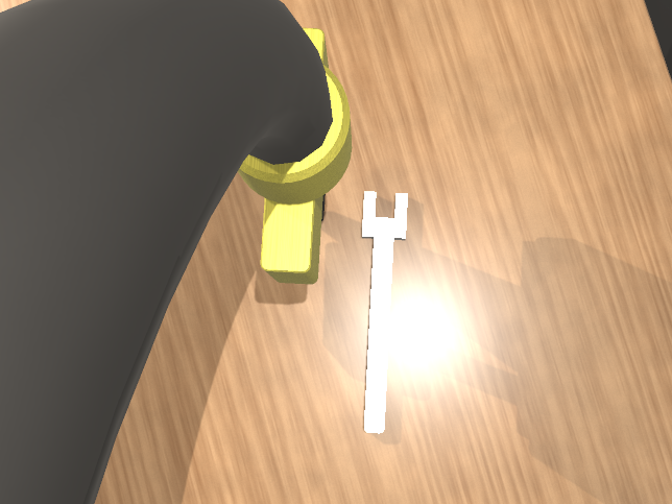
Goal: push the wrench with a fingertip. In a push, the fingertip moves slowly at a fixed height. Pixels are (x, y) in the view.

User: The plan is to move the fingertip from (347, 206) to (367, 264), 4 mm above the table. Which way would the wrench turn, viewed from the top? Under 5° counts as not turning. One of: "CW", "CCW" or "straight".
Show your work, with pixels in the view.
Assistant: In the view, it goes mostly down.
The center of mass is at (380, 300).
The push's line passes through the center of mass.
Pushing down, through the center of mass, slides it with almost no turn.
Answer: straight
